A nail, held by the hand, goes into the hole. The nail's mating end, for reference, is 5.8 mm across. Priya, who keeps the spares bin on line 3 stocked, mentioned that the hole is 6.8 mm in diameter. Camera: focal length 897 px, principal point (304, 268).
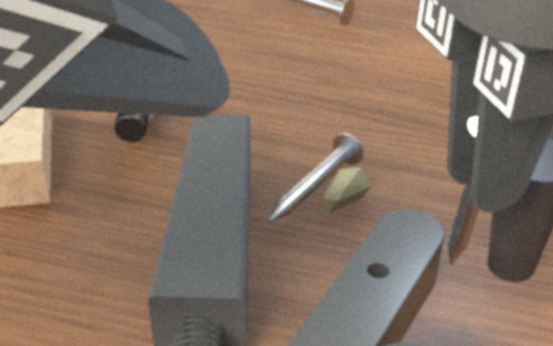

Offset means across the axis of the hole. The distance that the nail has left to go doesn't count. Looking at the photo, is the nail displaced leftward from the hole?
No
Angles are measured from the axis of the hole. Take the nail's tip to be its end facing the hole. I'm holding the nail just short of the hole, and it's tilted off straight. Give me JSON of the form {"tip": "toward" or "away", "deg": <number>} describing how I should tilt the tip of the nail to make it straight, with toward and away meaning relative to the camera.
{"tip": "toward", "deg": 5}
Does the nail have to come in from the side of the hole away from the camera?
Yes
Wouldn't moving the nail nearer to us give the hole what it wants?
Yes
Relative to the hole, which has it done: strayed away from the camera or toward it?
away
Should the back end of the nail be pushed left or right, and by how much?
Left, 4°
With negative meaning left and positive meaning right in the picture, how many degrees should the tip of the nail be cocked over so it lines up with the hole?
4°
